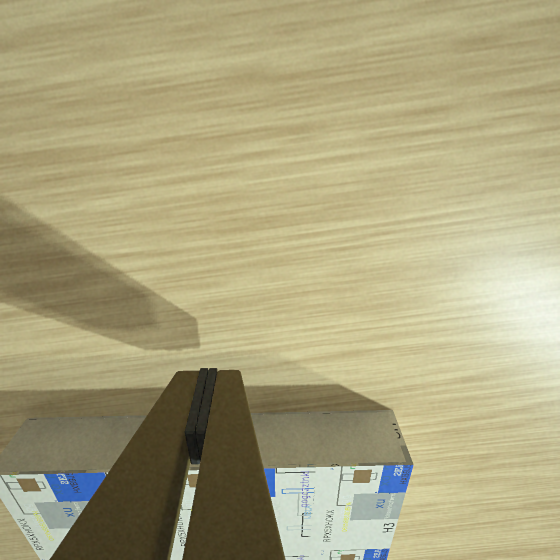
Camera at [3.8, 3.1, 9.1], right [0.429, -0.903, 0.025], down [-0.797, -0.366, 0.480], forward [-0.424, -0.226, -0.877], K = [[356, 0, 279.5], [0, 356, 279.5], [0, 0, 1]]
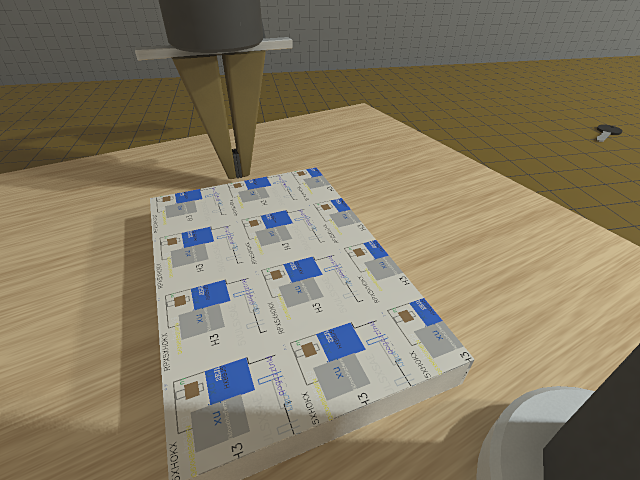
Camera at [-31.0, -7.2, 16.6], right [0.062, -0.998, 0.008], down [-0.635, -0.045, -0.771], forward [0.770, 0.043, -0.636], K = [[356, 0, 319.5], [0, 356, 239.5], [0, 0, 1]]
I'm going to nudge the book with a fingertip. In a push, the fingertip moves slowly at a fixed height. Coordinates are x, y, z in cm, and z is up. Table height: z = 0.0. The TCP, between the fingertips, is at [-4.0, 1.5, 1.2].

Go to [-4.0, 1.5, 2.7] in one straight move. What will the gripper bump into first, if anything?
Nothing
